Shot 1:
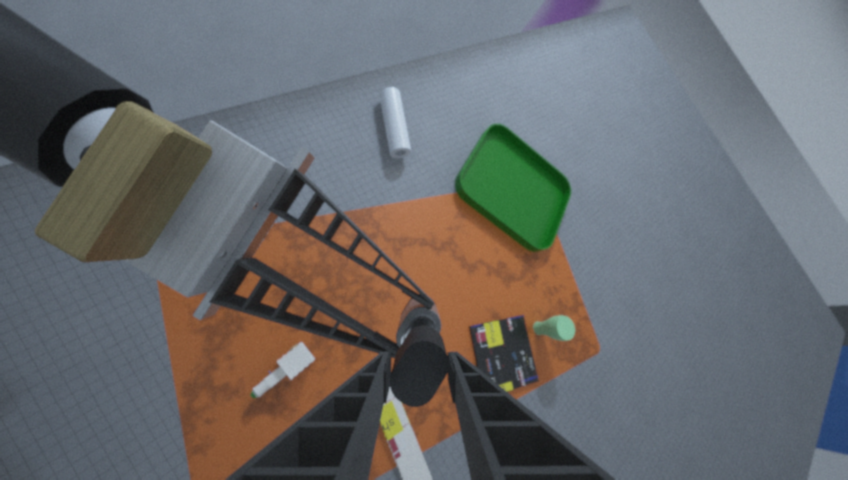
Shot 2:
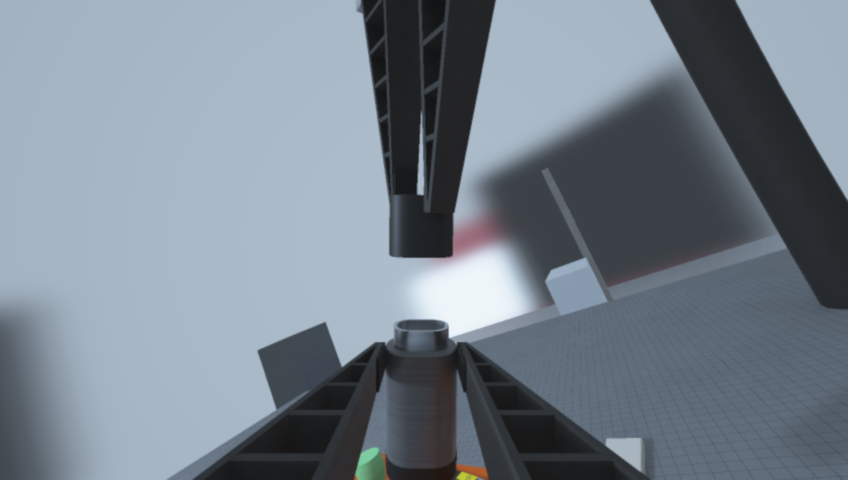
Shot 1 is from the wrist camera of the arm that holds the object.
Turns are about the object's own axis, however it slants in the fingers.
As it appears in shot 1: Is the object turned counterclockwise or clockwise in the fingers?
Clockwise
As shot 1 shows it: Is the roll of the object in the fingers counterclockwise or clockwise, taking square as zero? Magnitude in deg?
Clockwise, 32 degrees
